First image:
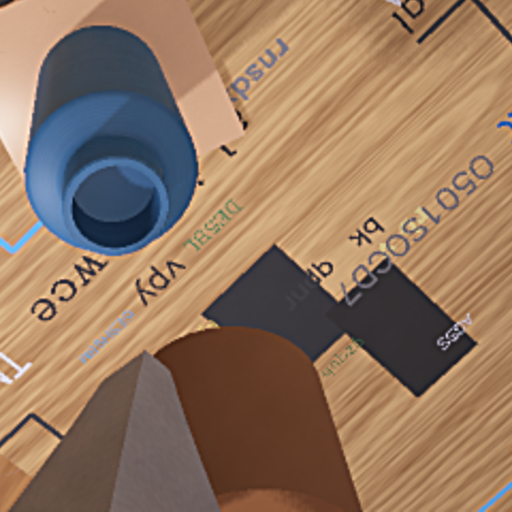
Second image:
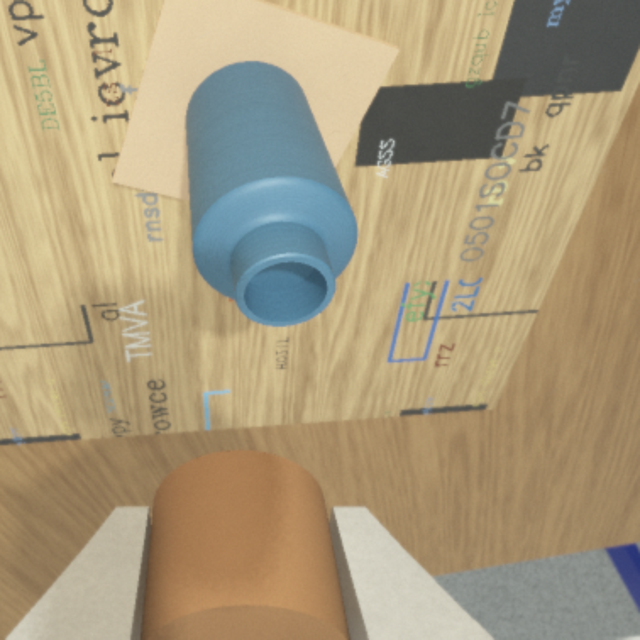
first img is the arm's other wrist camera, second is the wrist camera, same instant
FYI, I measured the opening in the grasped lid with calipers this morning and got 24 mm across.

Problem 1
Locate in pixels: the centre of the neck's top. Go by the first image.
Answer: (116, 207)
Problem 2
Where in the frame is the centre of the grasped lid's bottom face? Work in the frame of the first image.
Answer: (225, 400)
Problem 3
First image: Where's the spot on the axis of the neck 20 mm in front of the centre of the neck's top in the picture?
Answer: (123, 262)
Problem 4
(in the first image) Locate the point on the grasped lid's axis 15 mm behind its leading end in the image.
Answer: (243, 505)
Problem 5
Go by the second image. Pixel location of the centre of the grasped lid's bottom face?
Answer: (238, 506)
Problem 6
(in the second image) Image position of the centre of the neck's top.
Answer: (285, 293)
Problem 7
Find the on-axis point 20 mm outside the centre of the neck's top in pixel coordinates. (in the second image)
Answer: (301, 366)
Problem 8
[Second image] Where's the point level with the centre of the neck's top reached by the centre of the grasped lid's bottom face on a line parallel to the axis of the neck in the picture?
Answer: (219, 309)
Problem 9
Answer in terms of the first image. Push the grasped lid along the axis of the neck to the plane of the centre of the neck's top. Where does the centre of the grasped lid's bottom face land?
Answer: (179, 238)
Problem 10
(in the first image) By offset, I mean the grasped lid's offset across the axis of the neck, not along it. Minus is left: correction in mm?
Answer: -11.3 mm
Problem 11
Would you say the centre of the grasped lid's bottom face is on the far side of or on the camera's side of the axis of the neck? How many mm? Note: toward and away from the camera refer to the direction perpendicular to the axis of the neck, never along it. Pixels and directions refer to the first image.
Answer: far side, 9.9 mm
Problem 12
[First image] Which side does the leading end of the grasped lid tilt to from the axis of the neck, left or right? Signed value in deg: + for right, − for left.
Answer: 5
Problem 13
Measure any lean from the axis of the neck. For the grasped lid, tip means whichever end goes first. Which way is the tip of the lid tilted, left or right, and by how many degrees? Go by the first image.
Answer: Right, 5 degrees
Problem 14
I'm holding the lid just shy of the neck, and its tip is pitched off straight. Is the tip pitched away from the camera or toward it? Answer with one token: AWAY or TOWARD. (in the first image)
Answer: TOWARD
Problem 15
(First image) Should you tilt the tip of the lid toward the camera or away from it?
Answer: away
